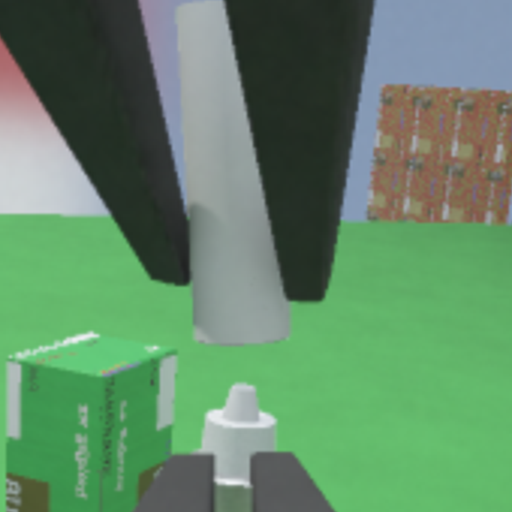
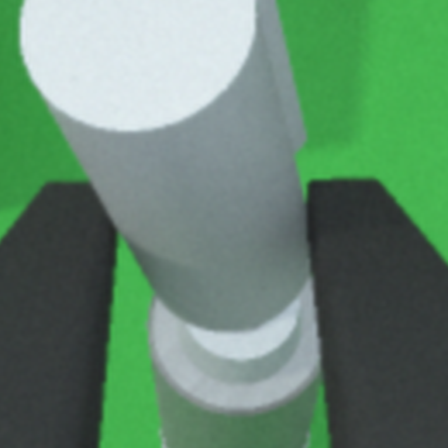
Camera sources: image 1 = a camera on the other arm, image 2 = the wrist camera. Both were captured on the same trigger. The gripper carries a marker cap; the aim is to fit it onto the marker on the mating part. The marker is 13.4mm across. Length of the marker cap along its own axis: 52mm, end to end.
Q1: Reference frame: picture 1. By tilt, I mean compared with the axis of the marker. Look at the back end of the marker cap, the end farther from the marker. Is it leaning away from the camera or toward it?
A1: Away

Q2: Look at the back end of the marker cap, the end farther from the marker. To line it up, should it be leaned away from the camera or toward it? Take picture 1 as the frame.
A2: Toward it

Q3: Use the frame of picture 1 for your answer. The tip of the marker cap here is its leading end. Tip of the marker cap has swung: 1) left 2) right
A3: 2

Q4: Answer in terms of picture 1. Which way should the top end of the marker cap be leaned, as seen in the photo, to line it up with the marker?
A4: Right

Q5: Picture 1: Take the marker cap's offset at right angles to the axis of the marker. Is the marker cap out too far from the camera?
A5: Yes

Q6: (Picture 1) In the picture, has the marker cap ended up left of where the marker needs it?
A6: Yes

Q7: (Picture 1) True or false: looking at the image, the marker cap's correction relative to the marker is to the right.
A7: True
